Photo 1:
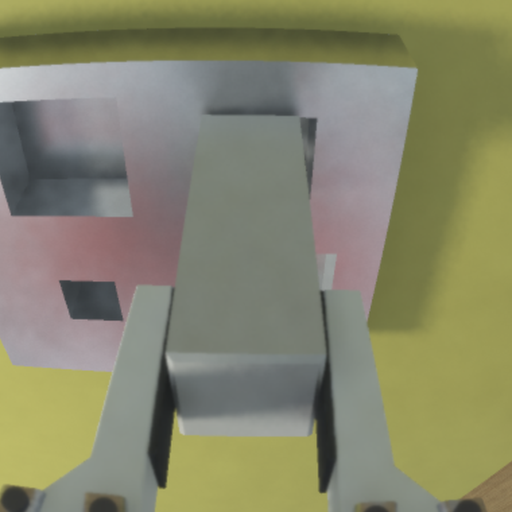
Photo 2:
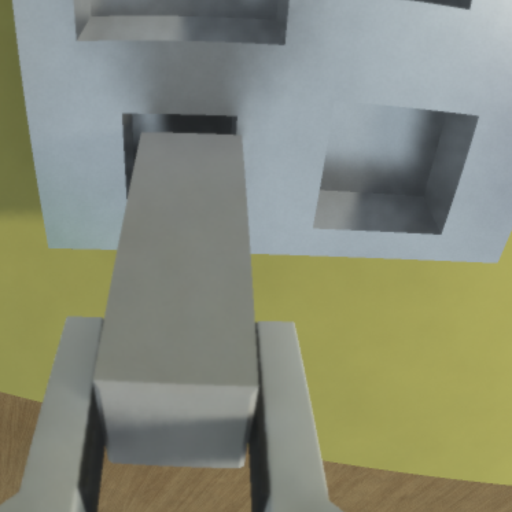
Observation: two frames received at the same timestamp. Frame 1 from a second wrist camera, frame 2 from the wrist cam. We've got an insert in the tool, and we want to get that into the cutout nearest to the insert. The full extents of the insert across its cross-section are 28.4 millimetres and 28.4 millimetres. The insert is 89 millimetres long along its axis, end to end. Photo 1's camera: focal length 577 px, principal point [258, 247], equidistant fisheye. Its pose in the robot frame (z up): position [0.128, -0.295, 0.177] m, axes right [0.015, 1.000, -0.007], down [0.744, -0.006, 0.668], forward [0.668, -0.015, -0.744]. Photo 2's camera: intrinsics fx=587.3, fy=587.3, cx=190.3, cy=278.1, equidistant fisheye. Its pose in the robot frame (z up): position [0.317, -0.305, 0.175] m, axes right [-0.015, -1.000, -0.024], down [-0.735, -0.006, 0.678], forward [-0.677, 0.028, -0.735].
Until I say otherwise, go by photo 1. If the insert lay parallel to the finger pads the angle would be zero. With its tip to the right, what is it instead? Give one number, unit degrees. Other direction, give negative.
-1

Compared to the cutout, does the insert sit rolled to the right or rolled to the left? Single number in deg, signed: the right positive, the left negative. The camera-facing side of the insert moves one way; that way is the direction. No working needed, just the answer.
0

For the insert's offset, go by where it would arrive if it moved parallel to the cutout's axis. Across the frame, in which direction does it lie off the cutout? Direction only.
left

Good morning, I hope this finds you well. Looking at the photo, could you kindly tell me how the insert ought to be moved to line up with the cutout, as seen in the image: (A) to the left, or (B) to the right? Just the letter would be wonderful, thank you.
B

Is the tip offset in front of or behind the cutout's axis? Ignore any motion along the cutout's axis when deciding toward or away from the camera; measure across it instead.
In front

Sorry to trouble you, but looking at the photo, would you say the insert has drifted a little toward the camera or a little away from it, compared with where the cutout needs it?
toward
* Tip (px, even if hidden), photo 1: [250, 153]
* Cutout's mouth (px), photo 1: [261, 162]
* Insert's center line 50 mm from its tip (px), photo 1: [248, 266]
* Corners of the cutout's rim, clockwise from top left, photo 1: [207, 115], [317, 117], [309, 204], [210, 202]
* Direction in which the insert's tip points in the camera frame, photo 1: [0.00, -0.66, 0.75]
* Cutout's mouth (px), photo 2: [179, 163]
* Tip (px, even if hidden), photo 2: [190, 173]
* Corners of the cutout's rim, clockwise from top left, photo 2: [121, 113], [237, 116], [230, 209], [127, 206]
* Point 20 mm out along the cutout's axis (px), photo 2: [176, 202]
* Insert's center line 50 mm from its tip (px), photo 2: [183, 290]
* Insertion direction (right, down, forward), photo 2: [0.02, -0.68, 0.74]
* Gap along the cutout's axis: 0 mm
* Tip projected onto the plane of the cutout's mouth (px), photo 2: [190, 172]
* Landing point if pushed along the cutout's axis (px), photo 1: [250, 153]

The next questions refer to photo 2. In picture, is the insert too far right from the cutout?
Yes

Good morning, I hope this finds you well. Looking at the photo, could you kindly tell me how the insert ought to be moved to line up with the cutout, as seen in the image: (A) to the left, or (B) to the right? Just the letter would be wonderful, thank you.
A
